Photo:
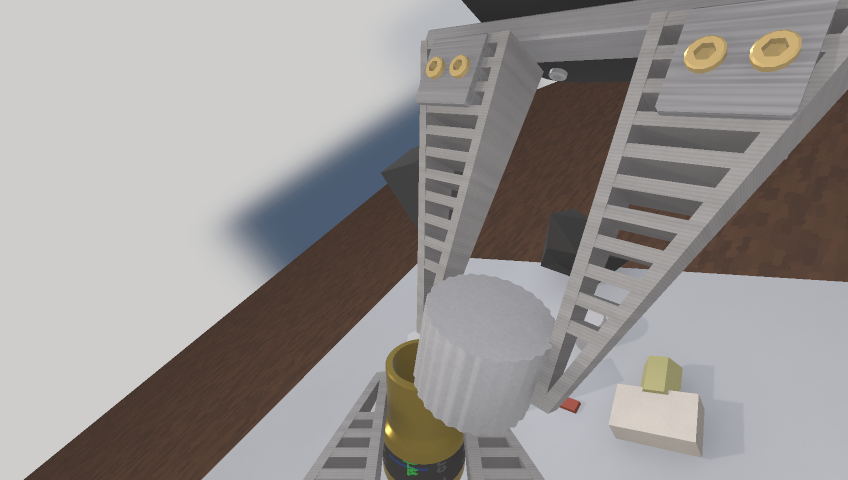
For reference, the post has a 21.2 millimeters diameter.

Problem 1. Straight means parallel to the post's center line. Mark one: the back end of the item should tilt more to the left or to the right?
left
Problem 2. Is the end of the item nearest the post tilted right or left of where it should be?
left
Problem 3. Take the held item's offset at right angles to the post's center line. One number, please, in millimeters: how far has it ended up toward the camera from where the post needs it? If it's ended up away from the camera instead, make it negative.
+13.9 mm
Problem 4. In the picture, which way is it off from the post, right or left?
right
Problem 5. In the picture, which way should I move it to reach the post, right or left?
left
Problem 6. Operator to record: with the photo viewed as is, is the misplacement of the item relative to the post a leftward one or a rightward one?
Rightward
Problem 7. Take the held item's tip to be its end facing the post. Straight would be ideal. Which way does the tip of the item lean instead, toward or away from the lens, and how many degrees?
Away from the lens, 7°
